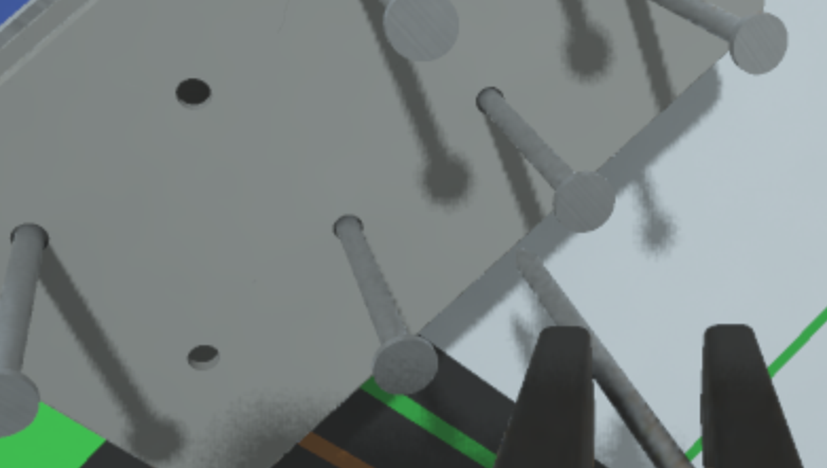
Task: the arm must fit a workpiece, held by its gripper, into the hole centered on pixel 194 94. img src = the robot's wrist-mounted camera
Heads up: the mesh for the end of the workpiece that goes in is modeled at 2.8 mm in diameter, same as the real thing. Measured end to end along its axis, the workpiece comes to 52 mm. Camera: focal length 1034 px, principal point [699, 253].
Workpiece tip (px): [517, 248]
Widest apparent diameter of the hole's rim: 37 px
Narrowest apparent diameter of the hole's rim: 31 px
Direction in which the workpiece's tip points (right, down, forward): [-0.43, -0.41, 0.80]

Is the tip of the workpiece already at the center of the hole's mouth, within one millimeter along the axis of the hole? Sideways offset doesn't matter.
No
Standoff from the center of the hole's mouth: 10 mm
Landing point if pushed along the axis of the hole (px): [494, 216]

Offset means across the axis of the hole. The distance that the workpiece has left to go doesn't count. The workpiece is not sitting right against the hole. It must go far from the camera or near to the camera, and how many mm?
Near to the camera, by 29 mm.

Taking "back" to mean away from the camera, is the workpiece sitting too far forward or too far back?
too far back
